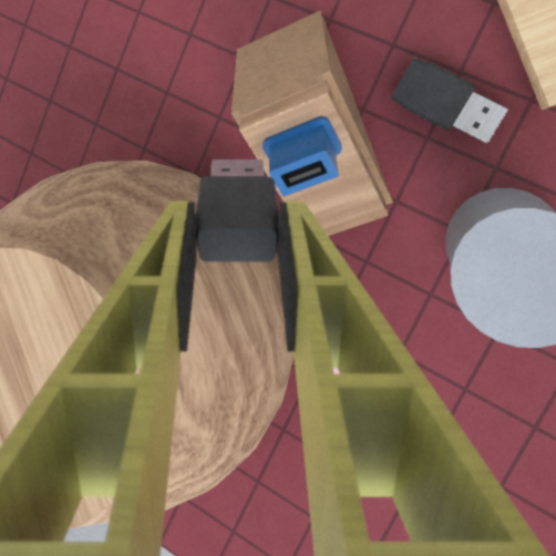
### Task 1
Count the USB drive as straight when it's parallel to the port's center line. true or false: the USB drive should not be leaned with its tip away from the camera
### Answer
true
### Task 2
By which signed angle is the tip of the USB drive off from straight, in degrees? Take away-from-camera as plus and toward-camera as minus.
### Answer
+10°
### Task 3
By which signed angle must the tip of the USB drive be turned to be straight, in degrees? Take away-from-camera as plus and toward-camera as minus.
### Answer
-10°
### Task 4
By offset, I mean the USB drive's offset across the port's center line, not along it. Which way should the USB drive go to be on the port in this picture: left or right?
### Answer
right
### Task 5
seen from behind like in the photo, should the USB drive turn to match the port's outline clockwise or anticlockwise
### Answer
anticlockwise
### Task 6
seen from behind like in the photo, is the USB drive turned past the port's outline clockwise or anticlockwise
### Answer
clockwise
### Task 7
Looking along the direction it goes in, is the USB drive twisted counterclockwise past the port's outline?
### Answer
No.
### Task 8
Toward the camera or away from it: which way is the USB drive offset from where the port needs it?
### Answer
Toward
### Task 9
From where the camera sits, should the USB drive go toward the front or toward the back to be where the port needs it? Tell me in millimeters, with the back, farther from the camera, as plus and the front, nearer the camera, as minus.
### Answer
+19.5 mm
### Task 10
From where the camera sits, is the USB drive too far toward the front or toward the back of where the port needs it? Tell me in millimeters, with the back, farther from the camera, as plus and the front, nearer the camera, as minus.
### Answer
-19.5 mm
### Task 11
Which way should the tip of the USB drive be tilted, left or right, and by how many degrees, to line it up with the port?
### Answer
Right, 3 degrees
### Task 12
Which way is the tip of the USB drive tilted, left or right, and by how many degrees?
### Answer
Left, 3 degrees
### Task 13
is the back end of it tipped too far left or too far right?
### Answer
right
